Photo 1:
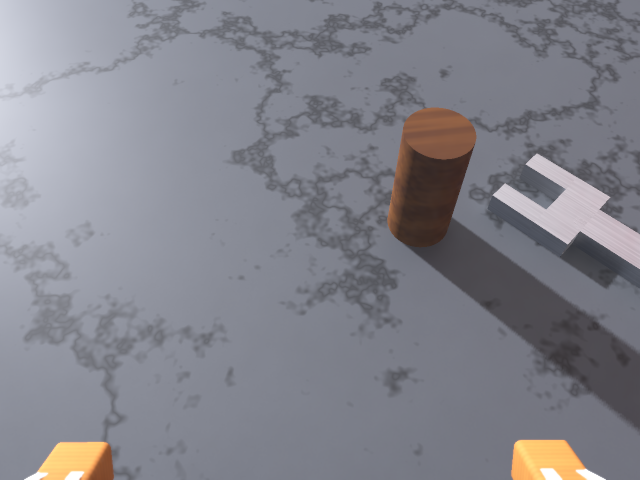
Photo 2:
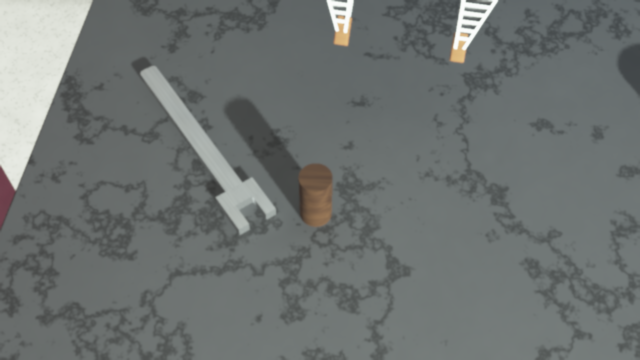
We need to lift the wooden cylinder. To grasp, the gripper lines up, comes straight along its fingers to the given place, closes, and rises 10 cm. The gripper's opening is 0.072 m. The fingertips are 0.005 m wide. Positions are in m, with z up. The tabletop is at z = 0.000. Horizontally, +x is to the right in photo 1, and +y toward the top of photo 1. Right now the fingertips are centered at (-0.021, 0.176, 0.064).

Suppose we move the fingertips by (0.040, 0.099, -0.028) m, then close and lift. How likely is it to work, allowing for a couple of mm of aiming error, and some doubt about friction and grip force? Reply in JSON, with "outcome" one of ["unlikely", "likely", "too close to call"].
{"outcome": "too close to call"}

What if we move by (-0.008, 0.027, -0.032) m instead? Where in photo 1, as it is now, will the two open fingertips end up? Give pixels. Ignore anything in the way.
(138, 384) and (423, 383)

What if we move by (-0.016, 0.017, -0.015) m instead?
(77, 399) and (407, 398)
